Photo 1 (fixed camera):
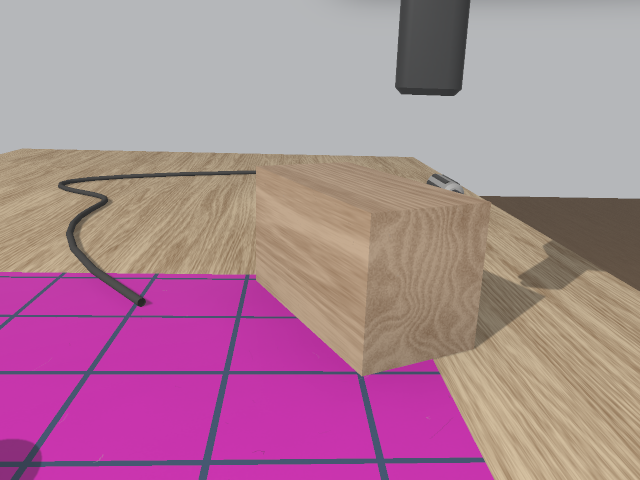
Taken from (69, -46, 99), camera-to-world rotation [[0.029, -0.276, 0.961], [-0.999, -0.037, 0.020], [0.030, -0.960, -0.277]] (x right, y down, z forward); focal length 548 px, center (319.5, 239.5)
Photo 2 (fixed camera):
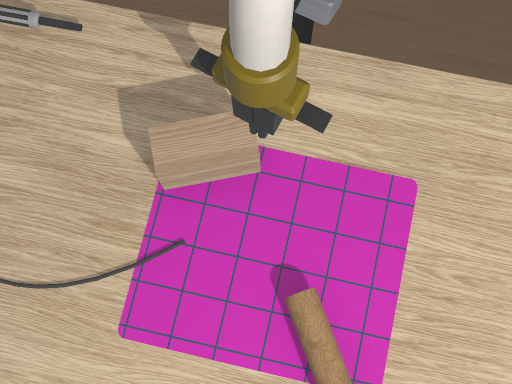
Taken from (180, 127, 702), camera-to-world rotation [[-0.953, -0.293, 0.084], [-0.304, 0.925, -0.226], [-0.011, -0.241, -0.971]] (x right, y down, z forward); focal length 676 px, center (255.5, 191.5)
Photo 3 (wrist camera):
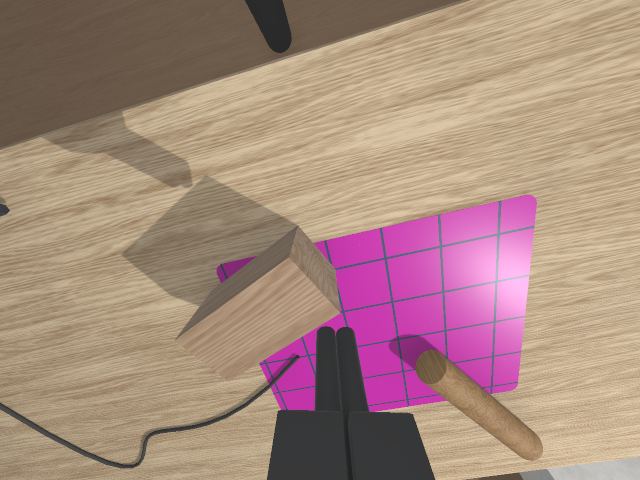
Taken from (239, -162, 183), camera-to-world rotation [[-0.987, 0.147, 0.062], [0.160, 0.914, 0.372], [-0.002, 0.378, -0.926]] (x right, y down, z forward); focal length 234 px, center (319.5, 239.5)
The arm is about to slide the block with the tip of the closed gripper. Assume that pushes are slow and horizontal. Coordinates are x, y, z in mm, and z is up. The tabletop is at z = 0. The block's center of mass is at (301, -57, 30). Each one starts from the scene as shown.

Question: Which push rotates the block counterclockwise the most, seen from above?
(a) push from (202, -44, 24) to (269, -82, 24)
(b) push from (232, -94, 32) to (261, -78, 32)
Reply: (a)
